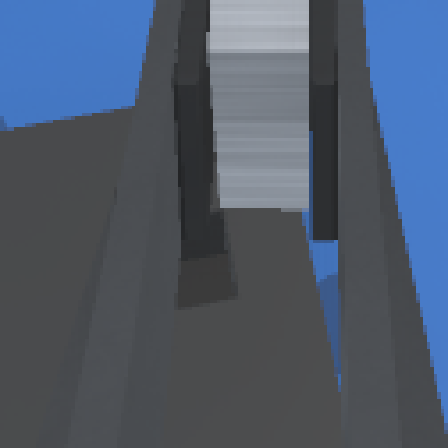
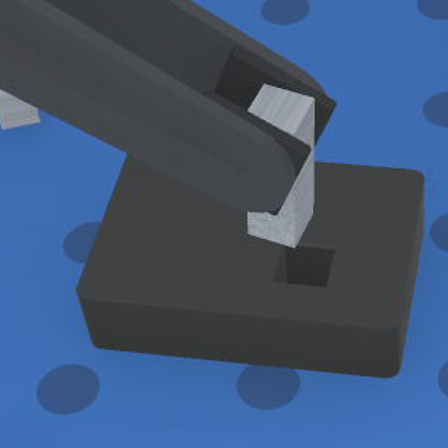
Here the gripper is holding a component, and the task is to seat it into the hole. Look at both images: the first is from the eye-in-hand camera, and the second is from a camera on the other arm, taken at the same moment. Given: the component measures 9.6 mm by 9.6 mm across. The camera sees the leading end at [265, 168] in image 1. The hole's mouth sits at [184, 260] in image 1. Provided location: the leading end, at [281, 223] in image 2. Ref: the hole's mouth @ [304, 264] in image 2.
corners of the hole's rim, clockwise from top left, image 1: [134, 226], [222, 210], [236, 296], [146, 314]
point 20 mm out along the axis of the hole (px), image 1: [172, 188]
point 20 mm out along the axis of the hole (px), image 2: [298, 196]
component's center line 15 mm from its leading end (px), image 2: [280, 168]
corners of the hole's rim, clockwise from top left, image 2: [283, 243], [334, 247], [325, 286], [273, 281]
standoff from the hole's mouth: 23.0 mm
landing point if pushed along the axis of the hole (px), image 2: [289, 301]
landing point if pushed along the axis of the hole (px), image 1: [271, 253]
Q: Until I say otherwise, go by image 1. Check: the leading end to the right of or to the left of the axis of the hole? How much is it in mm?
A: 10.5 mm right
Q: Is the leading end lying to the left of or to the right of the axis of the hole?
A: right
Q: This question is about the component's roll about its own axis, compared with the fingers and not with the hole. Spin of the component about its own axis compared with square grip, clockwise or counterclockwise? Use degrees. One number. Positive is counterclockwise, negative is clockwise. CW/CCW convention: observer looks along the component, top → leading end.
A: 0
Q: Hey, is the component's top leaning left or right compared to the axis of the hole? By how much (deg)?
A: 1 deg right
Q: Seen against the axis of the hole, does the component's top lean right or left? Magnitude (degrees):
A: 1 deg right
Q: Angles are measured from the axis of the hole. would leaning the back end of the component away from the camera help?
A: no
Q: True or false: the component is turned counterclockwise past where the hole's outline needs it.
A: False
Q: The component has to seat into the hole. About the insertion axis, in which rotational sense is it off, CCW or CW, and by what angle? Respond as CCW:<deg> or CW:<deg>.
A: CW:11
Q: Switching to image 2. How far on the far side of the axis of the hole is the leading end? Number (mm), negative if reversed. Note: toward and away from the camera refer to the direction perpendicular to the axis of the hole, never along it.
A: -9.8
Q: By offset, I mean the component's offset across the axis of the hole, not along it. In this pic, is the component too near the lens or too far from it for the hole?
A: Too near
